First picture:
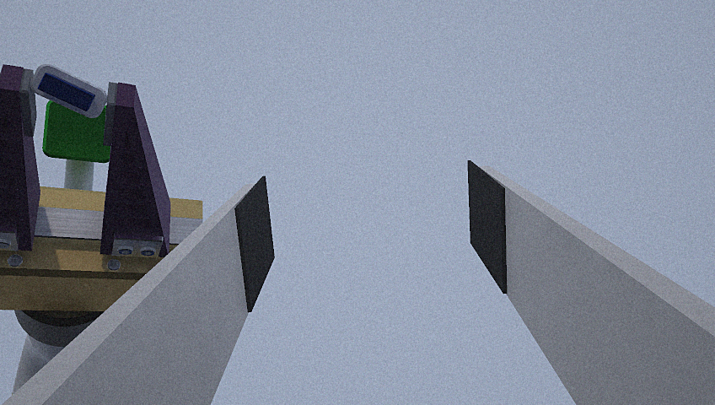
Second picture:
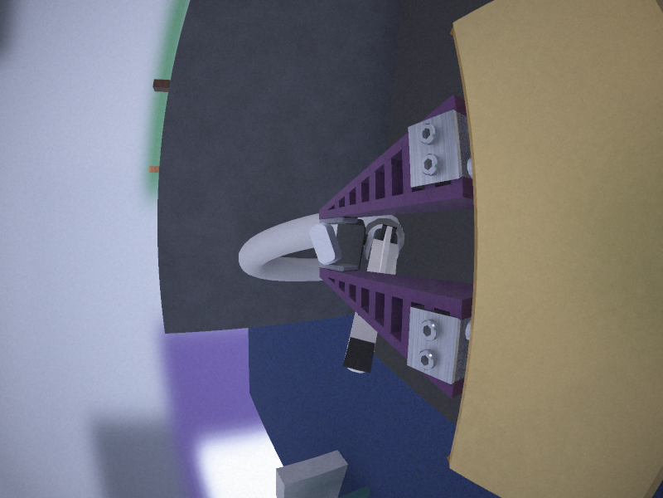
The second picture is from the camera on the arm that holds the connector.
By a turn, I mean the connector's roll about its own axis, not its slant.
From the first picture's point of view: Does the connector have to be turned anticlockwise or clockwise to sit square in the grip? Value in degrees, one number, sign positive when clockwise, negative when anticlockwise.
-19
